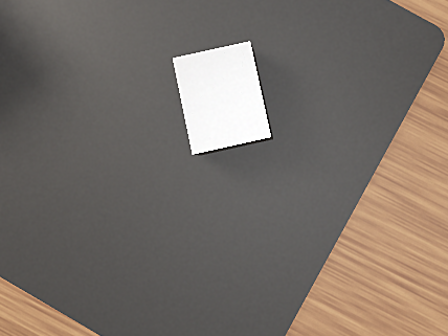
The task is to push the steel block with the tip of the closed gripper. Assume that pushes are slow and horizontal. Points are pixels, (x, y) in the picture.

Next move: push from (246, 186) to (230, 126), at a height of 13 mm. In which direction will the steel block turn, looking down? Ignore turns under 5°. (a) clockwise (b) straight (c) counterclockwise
b
